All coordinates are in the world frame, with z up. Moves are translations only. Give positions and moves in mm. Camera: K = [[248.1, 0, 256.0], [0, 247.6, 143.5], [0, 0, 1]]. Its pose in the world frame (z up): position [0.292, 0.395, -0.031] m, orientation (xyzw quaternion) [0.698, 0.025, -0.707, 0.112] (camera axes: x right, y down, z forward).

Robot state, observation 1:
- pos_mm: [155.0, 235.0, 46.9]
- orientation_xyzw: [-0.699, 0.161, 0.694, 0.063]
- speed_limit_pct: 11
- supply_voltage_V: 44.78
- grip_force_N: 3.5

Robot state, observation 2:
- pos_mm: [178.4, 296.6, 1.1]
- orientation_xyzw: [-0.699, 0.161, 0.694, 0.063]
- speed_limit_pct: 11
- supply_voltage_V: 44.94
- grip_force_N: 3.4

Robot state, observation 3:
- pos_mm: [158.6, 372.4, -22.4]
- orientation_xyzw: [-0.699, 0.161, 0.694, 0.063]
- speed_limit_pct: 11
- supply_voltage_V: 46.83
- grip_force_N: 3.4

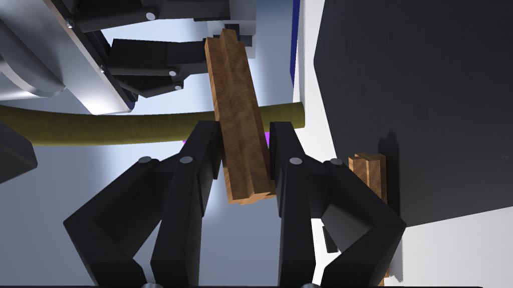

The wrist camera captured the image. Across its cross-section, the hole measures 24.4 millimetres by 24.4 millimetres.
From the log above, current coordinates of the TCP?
[158.6, 372.4, -22.4]

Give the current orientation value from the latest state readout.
[-0.699, 0.161, 0.694, 0.063]

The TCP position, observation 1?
[155.0, 235.0, 46.9]

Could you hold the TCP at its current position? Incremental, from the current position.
[0.0, 0.0, 0.0]
